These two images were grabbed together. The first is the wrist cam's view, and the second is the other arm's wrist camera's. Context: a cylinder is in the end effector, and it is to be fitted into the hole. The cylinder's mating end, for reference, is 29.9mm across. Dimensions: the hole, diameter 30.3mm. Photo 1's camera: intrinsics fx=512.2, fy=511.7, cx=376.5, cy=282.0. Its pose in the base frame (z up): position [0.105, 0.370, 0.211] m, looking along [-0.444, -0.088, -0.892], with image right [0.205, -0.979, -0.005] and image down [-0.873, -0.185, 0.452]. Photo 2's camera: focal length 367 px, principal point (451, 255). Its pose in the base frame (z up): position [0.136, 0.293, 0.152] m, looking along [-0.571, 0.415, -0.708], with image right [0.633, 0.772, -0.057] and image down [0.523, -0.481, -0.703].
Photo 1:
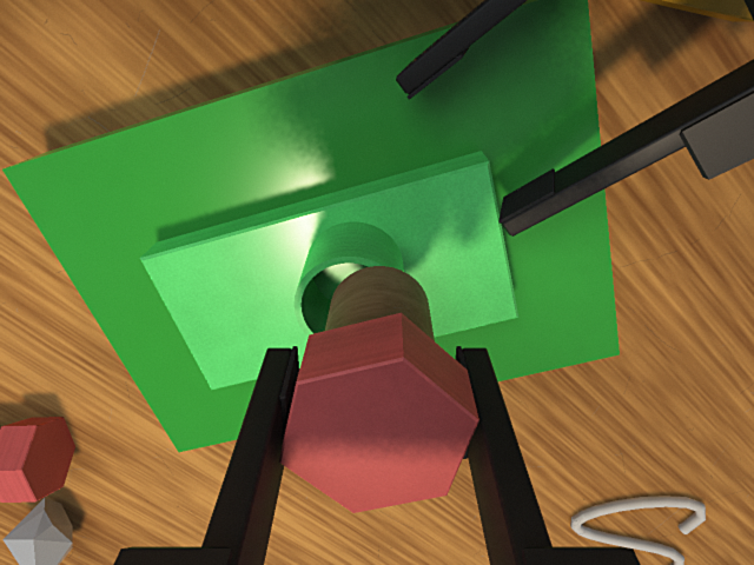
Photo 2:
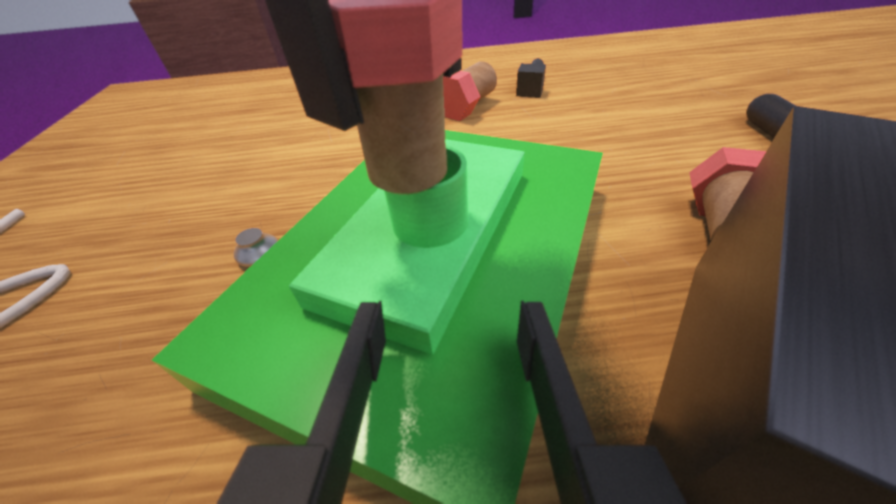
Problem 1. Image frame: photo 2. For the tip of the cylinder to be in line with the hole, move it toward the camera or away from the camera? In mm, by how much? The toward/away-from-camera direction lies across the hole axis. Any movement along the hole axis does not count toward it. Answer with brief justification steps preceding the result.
Photo 2: tip at (408, 174), hole at (423, 164)
Photo 1: tip at (379, 308), hole at (350, 308)
Let g be the gap along the axis, d the offset away from photo 2's camera, and s the offset to the right in photo 2
s ≈ -6.4 mm
In photo 2 it looks -2.9 mm out along the axis: 0.86 g + 0.51 d + 0.01 s = -2.9
In photo 1 it looks 8.9 mm across the axis (right is positive): -0.59 d - 0.8 s = 8.9
Solving: g = 0.5 mm, d = -6.4 mm
So: 6.4 mm away

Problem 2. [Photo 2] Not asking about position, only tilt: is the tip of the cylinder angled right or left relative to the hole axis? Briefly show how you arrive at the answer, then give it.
Tip at (408, 174)
50 mm back along its center line: (388, 24)
If it were straight, that would be at (383, 24)
The difference has a component of 4.8 px right
At about 3.52 px/mm, that's 4.8 / 3.52 = 1.4 mm
Its back end leans asin(1.4 / 50) = 2° that way, so its tip points left
So: left

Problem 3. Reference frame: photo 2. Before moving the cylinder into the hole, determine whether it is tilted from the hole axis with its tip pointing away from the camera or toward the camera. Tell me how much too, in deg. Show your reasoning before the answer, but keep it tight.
Tip at (408, 174)
50 mm back along its center line: (388, 24)
If it were straight, that would be at (383, 24)
The difference has a component of 0.4 px toward the camera
At about 0.89 px/mm, that's 0.4 / 0.89 = 0.4 mm
Its back end leans asin(0.4 / 50) = 0° that way
So: 0°
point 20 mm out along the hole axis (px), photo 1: (346, 344)
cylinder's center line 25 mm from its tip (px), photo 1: (378, 353)
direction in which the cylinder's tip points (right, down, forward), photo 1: [0.02, -0.43, 0.90]
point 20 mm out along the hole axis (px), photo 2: (417, 115)
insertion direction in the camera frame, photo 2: [0.06, 0.70, 0.71]
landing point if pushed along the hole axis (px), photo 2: (408, 175)
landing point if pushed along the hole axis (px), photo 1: (379, 307)

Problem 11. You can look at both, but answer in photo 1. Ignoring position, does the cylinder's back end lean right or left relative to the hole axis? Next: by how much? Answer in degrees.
1° left

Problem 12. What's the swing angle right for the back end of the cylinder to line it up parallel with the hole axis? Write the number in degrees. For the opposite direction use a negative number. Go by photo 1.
1
